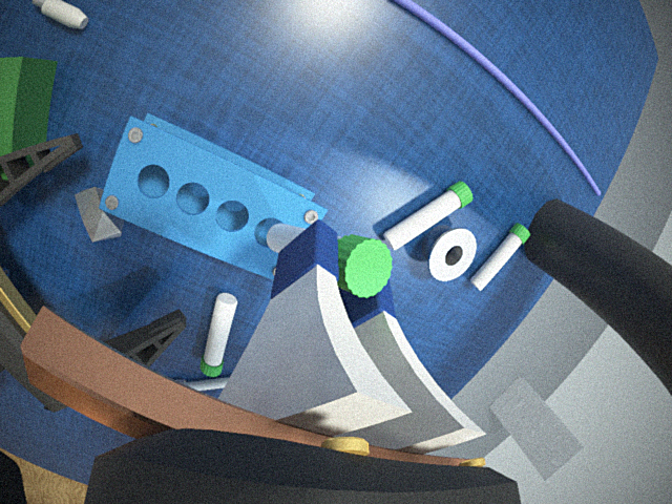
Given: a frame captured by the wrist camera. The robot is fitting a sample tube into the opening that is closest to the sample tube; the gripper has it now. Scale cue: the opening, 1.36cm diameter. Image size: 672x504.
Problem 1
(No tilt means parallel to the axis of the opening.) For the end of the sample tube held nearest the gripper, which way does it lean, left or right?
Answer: right

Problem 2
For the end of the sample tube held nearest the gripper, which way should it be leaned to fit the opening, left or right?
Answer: left

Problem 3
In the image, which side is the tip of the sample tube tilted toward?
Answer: Left

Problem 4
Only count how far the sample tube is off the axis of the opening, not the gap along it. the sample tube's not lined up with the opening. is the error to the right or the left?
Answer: to the right

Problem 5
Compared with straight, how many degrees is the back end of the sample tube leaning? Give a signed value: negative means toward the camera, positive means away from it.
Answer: -11°

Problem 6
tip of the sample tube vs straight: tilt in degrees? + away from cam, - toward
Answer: +11°

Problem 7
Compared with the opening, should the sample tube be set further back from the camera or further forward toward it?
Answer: Further back

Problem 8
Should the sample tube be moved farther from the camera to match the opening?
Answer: Yes

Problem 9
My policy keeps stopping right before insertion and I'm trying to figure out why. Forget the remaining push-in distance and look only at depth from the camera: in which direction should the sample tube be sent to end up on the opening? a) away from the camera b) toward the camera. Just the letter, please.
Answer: a
